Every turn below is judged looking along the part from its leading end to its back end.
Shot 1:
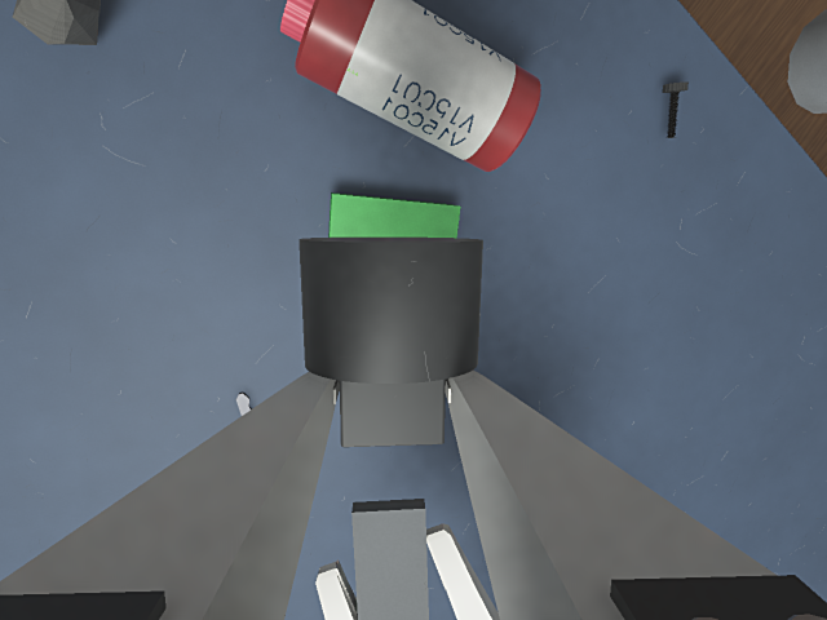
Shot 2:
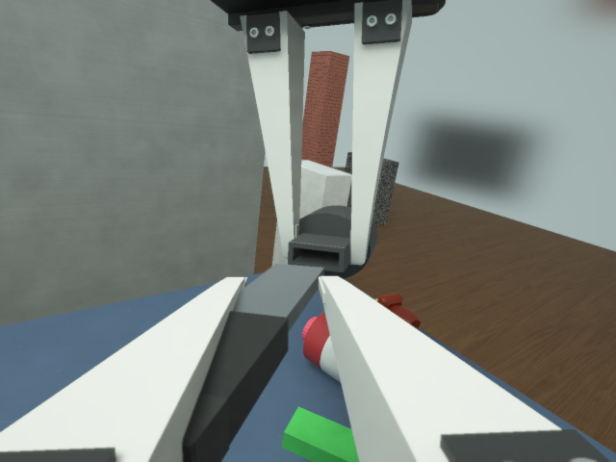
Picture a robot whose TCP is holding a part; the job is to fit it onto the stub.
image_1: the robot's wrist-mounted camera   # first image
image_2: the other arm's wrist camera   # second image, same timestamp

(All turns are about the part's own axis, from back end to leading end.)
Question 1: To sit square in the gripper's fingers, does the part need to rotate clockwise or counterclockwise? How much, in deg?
counterclockwise, 2°
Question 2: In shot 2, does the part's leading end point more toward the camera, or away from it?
toward
